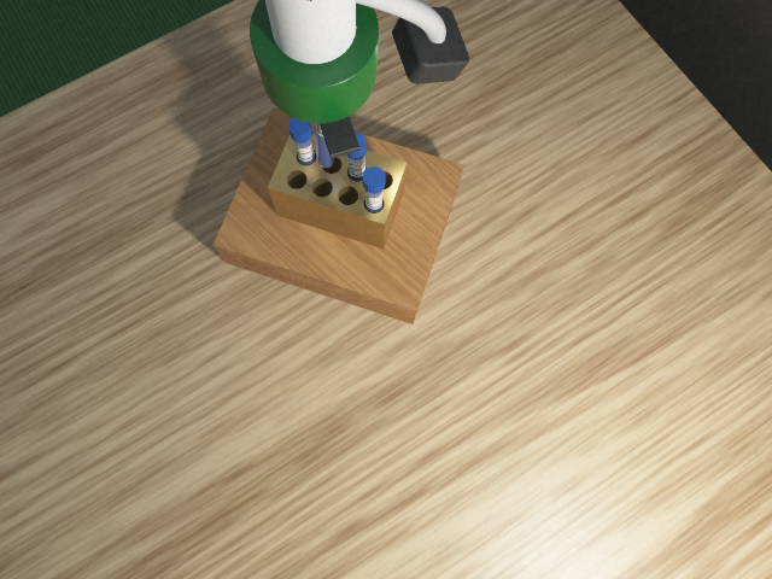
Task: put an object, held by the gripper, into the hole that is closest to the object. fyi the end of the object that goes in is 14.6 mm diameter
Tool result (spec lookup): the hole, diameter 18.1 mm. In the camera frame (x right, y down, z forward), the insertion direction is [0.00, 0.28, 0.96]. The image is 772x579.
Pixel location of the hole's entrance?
[331, 164]
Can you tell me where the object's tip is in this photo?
[325, 161]
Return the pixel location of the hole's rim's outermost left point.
[321, 165]
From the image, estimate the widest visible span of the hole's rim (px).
20
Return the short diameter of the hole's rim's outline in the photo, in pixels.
18
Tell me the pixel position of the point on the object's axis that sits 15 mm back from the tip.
[325, 151]
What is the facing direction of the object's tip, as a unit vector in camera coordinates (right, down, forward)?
[-0.09, 0.36, 0.93]
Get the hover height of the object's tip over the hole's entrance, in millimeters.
8
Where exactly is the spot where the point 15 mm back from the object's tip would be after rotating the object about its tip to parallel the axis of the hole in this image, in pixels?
[323, 153]
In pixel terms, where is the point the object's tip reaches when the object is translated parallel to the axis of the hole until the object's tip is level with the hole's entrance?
[325, 165]
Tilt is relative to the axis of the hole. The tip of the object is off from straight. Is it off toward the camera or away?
toward
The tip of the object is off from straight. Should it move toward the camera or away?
away
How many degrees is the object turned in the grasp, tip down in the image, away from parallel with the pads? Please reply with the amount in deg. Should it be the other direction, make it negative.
+8
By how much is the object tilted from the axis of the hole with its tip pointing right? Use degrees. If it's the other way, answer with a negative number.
-5
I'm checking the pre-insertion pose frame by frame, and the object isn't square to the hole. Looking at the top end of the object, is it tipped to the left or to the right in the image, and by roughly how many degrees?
To the right, about 5°
